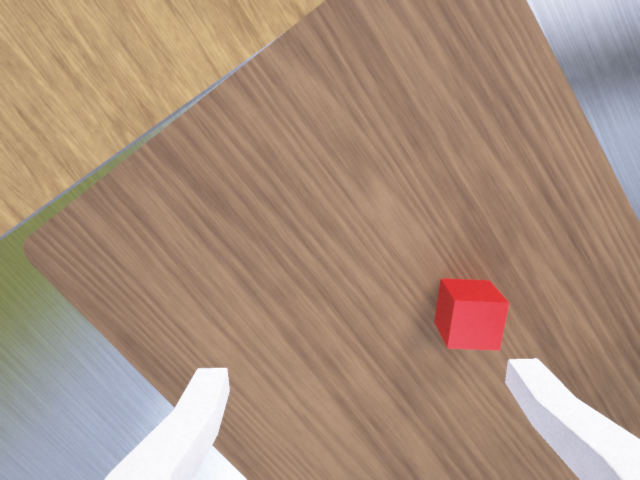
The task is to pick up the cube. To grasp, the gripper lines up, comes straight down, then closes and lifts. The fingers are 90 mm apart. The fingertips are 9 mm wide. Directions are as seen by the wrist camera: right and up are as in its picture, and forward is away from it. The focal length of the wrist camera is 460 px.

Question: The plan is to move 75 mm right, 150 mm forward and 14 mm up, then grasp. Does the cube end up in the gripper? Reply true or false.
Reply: true

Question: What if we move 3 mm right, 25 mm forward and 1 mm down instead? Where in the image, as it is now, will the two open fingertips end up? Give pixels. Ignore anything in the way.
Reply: (250, 362) and (487, 355)

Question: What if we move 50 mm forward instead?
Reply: (252, 345) and (460, 338)
